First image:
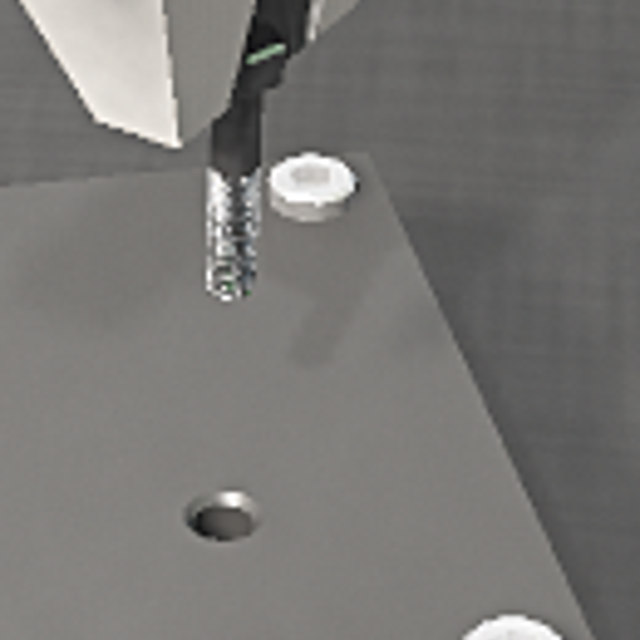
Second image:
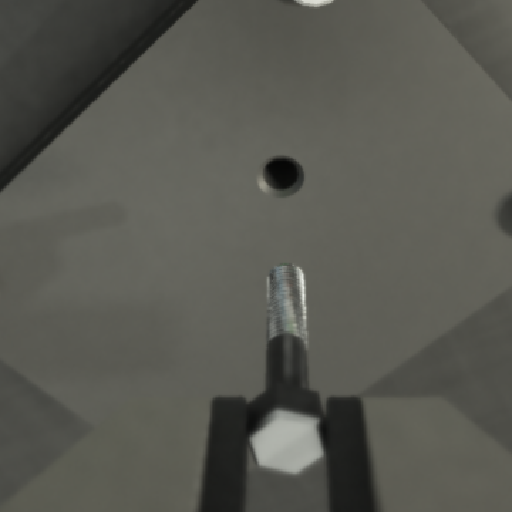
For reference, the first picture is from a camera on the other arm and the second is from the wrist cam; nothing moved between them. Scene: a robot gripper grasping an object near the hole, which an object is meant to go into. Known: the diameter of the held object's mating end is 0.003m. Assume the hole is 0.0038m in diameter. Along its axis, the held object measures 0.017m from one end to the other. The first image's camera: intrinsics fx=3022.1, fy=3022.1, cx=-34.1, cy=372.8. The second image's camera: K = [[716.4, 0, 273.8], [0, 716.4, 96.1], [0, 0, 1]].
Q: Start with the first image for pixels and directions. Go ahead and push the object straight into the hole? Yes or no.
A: Yes. It's lined up and straight, so slide it straight in.
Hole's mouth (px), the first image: (223, 515)
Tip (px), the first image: (230, 286)
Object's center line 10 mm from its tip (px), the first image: (235, 142)
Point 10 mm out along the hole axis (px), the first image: (227, 387)
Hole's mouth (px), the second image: (280, 176)
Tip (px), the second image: (286, 277)
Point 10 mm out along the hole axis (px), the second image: (281, 228)
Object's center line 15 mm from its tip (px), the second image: (287, 421)
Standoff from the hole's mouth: 17.7 mm
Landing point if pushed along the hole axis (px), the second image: (283, 175)
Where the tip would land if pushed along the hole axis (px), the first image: (223, 519)
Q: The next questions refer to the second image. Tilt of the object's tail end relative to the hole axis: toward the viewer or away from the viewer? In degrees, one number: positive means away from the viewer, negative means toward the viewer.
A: -0.2
